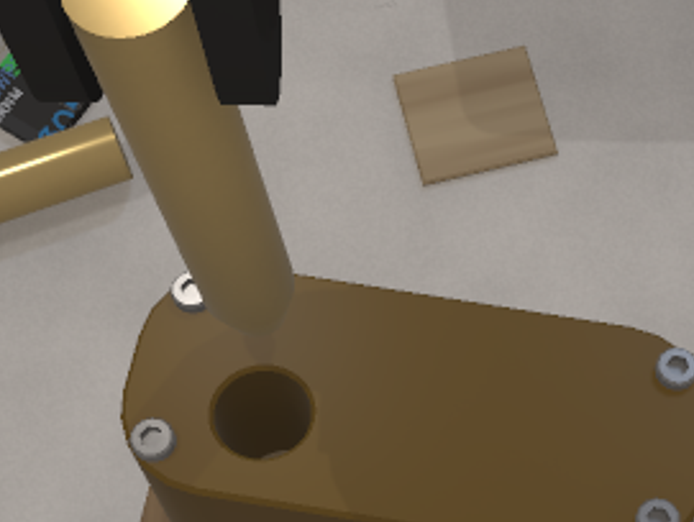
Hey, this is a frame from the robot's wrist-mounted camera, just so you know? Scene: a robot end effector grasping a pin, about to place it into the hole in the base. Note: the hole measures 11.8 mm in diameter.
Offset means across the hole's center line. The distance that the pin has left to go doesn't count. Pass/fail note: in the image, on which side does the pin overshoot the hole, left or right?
Right
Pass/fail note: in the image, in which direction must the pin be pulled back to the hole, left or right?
Left
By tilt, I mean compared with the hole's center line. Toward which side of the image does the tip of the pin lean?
Right
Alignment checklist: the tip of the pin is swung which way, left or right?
right
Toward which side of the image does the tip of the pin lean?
Right
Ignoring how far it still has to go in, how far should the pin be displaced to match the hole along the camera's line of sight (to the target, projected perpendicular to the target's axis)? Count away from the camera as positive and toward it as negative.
-11 mm
